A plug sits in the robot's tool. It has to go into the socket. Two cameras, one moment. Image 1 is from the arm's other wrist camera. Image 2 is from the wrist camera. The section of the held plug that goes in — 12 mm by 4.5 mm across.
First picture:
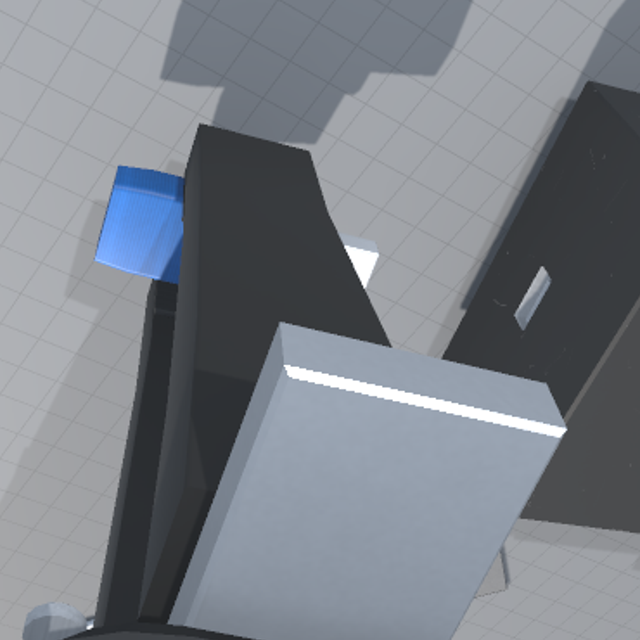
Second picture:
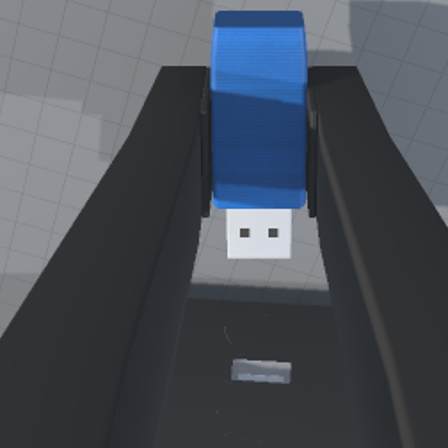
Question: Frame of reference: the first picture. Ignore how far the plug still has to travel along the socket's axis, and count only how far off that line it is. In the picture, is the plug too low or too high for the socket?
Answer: It's too low in the picture.

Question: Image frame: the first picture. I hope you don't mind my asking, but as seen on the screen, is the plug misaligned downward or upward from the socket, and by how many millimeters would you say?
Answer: Downward, 1 mm

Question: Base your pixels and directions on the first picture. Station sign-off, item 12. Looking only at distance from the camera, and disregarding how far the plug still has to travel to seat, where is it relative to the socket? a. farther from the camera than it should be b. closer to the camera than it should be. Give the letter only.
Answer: b

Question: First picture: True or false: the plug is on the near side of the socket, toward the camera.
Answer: True

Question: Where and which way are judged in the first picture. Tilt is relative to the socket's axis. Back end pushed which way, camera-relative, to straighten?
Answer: Toward the camera.

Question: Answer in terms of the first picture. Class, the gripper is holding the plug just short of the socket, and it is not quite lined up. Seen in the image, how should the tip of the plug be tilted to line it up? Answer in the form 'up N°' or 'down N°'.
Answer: up 3°

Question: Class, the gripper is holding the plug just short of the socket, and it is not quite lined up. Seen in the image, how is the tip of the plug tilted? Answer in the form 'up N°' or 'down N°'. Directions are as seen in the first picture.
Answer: down 3°

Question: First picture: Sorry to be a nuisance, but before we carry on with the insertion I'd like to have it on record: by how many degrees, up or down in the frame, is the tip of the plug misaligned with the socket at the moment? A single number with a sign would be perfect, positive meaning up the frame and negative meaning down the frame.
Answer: -3°
